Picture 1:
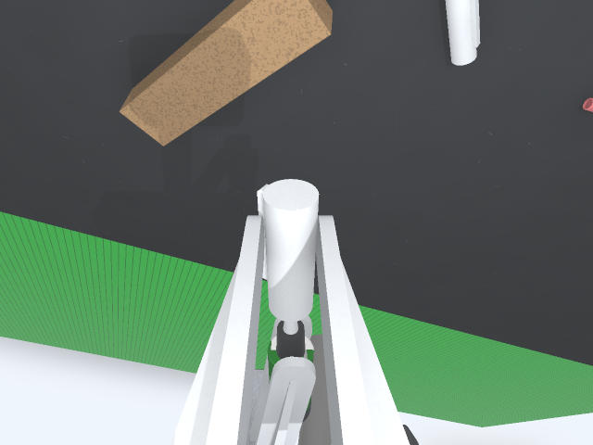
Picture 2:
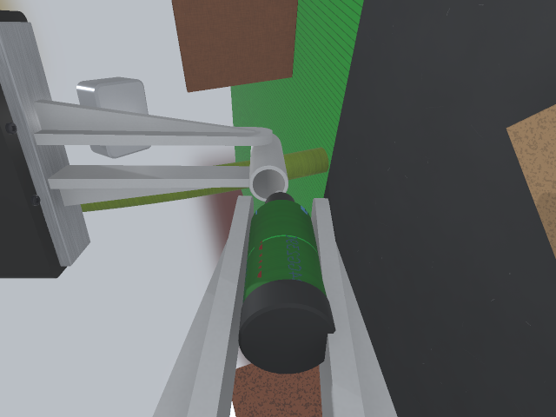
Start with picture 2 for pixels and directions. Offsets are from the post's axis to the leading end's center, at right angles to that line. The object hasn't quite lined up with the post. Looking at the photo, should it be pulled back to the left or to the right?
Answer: It should be pulled back to the right.
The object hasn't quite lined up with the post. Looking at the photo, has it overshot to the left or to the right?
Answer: It has overshot to the left.
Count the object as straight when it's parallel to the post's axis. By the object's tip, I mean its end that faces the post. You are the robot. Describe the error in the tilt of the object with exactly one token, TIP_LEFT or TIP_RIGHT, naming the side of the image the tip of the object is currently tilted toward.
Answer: TIP_RIGHT
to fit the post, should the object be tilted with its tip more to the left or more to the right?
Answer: left
